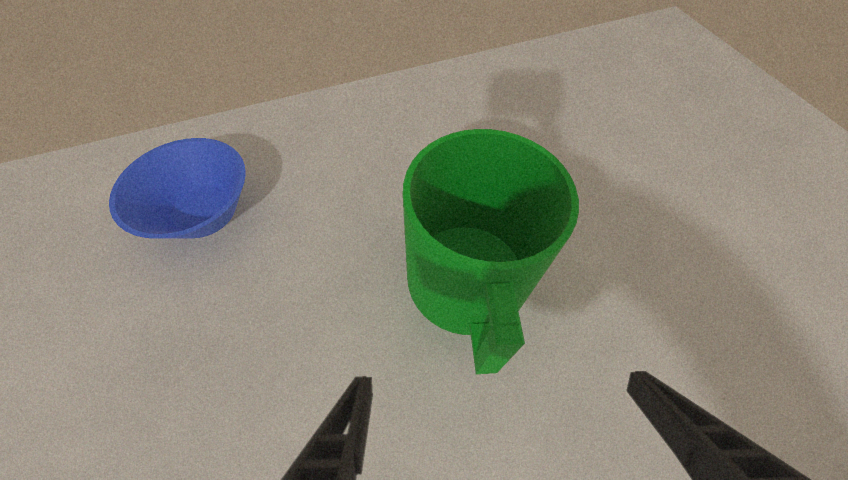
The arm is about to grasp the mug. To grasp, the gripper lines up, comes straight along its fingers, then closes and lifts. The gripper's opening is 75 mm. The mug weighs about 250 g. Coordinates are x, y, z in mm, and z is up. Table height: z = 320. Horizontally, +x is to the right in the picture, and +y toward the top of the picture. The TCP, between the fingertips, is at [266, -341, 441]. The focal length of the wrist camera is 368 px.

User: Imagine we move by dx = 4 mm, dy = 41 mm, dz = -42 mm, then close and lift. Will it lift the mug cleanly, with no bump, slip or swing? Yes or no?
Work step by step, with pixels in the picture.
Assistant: Open fingertips: [398, 304] and [565, 301]
Their height above the table: 79 mm
Way in: clear.
The fingers overlap it by 12 mm from their tips.
Width at the pads: 12 mm
Once gripped, the pads press on it head-on.
Weight: about 250 g
Center of mass: [475, 256]
The pads can hold that.
Answer: Yes

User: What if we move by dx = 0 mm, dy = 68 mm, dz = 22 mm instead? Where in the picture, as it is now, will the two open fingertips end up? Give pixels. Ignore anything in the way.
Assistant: [380, 157] and [602, 156]
